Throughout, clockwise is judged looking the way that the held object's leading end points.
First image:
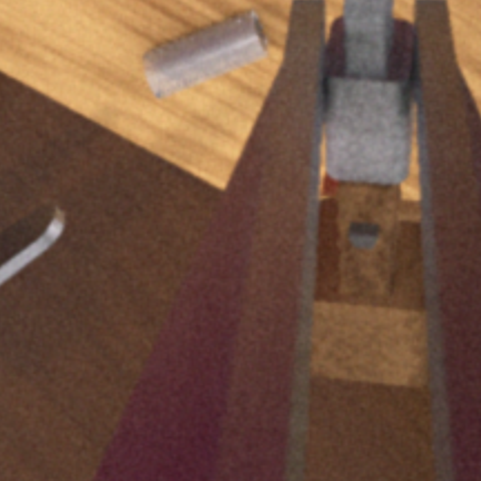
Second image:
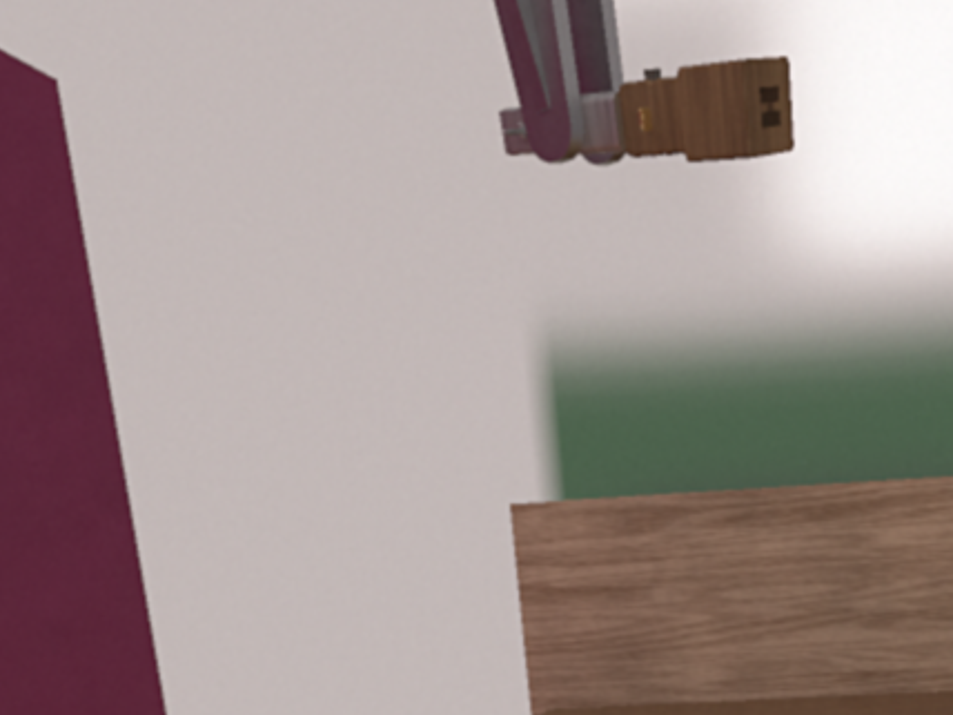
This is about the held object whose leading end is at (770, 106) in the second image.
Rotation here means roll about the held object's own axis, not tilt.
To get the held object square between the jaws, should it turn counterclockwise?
Yes
